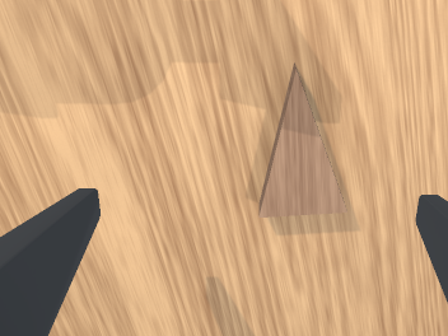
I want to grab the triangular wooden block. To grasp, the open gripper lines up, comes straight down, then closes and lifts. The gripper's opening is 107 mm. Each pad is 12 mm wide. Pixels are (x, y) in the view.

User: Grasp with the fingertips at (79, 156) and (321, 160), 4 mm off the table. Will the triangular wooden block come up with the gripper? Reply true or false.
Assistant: false
